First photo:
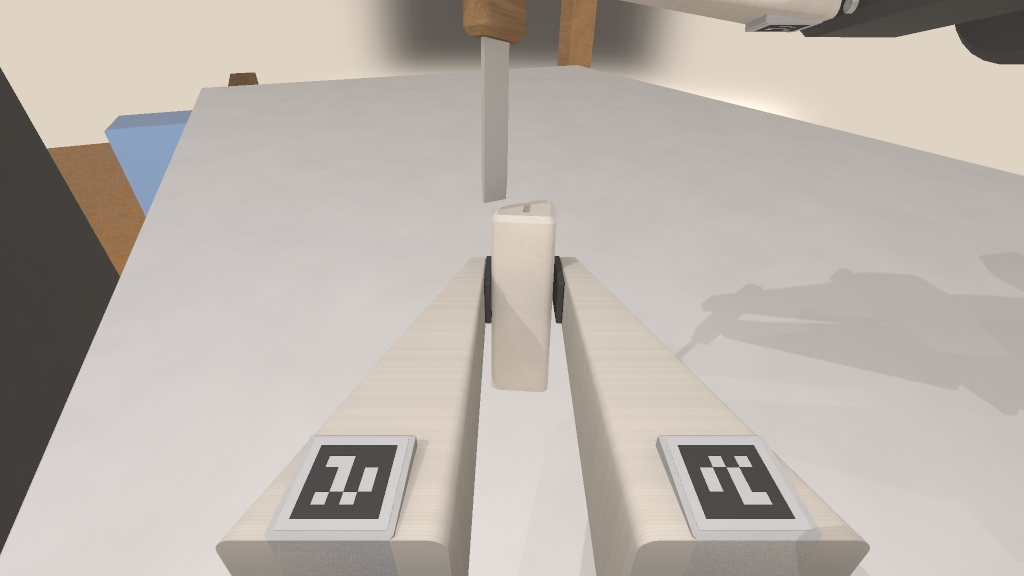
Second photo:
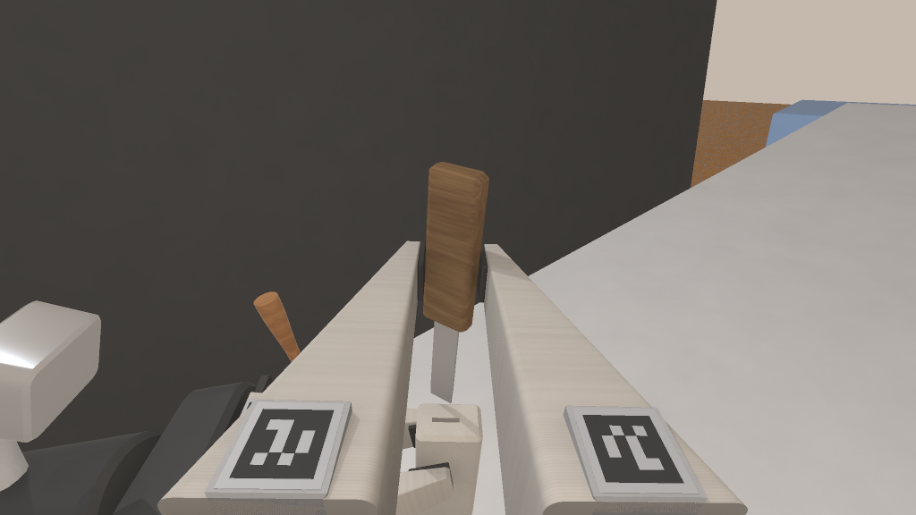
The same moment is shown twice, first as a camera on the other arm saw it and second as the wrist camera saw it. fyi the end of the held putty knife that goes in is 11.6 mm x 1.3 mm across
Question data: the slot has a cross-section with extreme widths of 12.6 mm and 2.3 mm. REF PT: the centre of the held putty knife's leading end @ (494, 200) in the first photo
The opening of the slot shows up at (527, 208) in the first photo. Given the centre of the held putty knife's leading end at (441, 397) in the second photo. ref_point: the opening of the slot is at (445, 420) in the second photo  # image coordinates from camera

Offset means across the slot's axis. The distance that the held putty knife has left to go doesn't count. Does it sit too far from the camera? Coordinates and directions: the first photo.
No.

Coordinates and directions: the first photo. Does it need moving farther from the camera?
Yes.

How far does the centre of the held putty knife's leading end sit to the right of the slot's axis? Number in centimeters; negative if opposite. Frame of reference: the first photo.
-1.06

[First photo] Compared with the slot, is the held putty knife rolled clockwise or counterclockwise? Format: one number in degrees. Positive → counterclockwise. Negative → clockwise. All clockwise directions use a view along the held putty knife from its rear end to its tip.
-32

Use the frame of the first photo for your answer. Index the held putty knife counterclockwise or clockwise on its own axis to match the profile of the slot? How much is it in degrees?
counterclockwise, 32°

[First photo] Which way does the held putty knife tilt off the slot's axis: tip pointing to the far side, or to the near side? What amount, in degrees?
near side, 1°

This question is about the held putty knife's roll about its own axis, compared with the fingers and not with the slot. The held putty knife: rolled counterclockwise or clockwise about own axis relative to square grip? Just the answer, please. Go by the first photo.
clockwise
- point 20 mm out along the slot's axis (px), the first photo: (528, 144)
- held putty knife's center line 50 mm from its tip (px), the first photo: (495, 24)
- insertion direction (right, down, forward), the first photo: [-0.02, 0.93, 0.36]
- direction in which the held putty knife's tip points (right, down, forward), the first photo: [-0.02, 0.94, 0.34]
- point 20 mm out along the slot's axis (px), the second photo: (447, 389)
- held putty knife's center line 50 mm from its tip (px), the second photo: (447, 314)
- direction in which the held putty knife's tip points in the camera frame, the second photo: [-0.07, 0.87, 0.49]
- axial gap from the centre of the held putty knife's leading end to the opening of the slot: 0.26 cm
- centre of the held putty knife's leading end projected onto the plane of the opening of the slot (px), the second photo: (440, 401)
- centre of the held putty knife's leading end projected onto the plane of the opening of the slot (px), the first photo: (494, 208)
